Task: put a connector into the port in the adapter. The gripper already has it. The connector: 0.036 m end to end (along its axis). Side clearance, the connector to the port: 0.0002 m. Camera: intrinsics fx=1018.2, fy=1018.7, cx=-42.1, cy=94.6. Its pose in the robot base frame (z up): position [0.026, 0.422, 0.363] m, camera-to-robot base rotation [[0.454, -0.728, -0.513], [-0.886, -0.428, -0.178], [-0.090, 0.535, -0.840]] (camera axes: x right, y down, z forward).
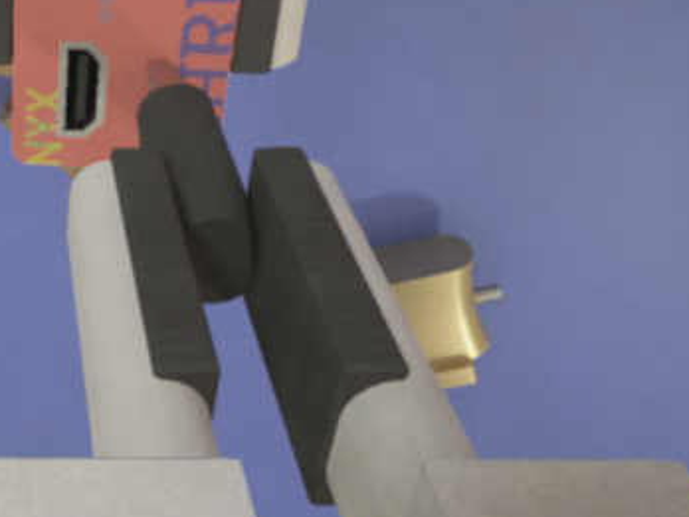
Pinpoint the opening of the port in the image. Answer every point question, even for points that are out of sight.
(81, 90)
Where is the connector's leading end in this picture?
(164, 97)
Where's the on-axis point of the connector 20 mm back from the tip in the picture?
(189, 180)
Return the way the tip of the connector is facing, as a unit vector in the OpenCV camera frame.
[0.00, -0.55, 0.84]
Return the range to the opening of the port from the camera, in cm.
15.4 cm
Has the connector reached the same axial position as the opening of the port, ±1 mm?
Yes
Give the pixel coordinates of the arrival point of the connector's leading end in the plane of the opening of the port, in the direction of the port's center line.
(163, 95)
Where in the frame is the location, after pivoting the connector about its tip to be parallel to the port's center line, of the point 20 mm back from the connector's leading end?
(176, 175)
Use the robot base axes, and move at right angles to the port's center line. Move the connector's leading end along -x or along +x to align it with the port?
-x
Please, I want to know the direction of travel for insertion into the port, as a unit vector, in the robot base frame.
[-0.02, -0.01, -1.00]
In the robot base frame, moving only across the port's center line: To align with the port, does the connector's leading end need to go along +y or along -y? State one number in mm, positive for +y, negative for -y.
10.9
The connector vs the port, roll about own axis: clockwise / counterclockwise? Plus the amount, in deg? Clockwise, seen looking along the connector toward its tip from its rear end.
8° counterclockwise
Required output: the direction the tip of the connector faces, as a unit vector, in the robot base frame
[-0.03, 0.09, -1.00]
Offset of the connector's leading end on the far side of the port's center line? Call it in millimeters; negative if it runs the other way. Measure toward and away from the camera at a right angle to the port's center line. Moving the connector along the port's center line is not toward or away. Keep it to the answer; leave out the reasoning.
2.1
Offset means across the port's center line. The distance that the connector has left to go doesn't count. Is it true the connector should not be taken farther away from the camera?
Yes
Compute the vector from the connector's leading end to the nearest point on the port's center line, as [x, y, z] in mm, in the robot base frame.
[-5.5, 10.9, 0.0]
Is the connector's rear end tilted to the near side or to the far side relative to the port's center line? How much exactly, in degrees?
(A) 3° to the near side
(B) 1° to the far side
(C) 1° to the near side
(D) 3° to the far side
D
